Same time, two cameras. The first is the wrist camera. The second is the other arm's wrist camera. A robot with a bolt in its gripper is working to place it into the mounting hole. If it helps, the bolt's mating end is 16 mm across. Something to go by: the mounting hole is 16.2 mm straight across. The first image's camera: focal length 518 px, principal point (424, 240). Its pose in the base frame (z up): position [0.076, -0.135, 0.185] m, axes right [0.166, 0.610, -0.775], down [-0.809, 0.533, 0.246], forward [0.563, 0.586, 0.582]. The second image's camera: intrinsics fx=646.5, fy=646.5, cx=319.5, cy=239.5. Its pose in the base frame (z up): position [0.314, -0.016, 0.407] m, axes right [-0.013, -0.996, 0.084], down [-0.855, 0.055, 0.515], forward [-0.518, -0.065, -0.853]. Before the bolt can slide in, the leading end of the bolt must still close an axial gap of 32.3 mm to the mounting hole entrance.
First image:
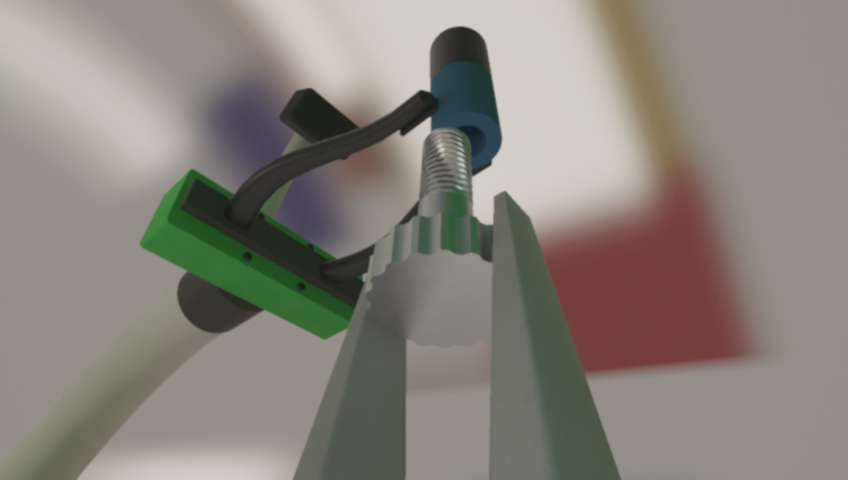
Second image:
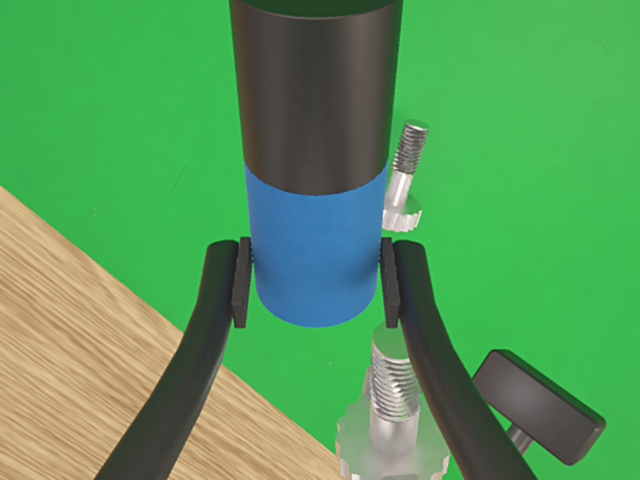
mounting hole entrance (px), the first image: (466, 142)
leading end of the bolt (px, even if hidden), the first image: (446, 146)
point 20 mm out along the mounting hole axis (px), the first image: (469, 175)
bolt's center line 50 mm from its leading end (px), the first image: (445, 261)
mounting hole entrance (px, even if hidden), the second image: (316, 280)
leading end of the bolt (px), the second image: (399, 338)
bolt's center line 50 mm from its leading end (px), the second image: (392, 433)
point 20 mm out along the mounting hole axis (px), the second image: (315, 333)
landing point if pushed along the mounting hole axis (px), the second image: (410, 256)
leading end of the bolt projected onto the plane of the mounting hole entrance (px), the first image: (443, 92)
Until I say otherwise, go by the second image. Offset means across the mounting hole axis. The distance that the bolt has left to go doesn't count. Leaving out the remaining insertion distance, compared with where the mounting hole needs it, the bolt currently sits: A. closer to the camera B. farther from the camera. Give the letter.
B
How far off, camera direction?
10.5 mm too far from the camera.
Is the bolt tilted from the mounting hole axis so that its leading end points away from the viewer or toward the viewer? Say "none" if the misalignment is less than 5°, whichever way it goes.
none
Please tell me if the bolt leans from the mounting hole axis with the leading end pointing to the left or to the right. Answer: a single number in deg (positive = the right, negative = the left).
-3
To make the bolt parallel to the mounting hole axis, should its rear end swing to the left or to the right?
left
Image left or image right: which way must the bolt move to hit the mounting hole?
Image left
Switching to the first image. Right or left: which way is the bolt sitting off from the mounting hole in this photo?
left
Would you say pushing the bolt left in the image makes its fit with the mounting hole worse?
Yes
